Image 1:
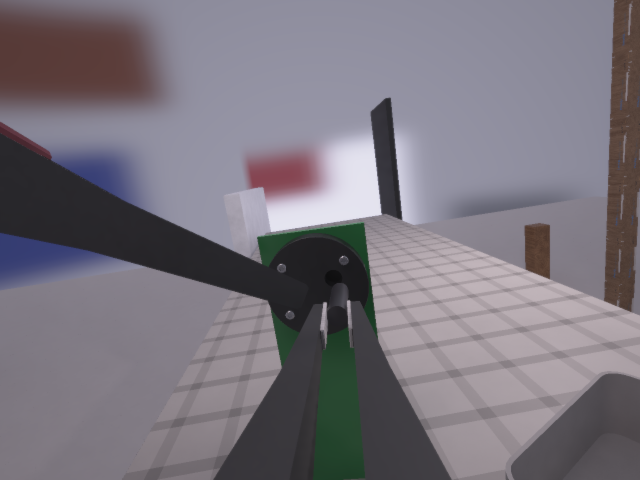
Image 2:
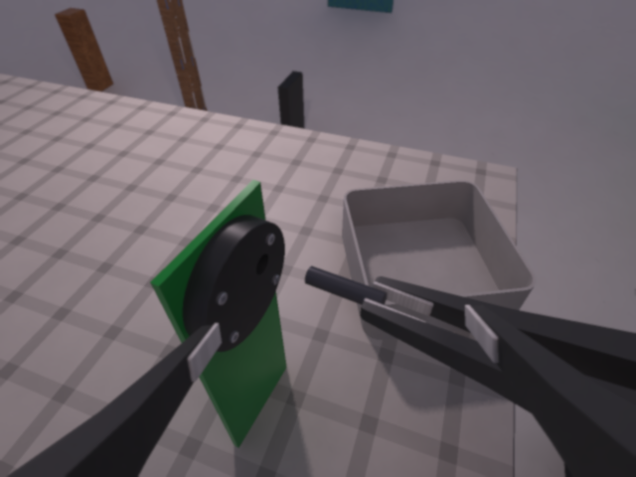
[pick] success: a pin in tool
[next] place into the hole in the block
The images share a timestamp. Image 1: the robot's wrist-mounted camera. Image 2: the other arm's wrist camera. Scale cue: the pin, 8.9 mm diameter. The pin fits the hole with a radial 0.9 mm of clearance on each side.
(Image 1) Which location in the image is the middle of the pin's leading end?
(340, 290)
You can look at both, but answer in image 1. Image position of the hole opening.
(333, 278)
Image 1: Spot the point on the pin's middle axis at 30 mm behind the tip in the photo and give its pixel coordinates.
(337, 310)
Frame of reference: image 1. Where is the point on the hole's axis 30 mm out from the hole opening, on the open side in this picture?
(332, 297)
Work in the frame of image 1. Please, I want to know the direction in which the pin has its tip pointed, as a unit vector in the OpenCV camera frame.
[0.09, -0.13, 0.99]
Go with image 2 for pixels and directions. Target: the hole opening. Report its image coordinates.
(262, 264)
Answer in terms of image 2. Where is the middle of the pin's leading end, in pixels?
(309, 275)
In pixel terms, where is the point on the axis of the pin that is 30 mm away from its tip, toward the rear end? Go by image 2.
(369, 296)
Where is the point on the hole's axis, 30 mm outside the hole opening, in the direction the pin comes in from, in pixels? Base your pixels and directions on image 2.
(318, 287)
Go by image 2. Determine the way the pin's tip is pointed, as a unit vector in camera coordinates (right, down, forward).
[-0.88, -0.28, 0.39]
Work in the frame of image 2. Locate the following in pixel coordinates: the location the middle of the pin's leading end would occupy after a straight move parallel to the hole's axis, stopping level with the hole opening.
(266, 258)
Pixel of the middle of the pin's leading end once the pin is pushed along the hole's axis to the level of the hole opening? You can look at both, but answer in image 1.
(339, 276)
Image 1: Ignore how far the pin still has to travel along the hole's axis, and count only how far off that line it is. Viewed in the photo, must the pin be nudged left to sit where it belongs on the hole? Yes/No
Yes
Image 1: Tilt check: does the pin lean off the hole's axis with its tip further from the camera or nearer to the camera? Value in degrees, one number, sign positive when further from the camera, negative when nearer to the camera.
4
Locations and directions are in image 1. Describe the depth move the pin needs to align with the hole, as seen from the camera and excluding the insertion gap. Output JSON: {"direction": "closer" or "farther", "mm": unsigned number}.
{"direction": "farther", "mm": 1.0}
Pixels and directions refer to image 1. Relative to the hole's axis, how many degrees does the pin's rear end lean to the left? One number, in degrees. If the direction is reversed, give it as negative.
2
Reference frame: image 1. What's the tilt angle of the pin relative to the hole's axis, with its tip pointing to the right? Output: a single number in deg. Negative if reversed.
2
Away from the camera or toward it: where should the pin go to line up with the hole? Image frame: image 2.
Toward it
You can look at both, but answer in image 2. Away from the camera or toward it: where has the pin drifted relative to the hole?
Away from it
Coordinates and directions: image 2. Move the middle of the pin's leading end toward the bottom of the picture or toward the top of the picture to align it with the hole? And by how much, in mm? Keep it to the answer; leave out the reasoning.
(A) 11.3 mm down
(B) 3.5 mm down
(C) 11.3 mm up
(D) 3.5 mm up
B
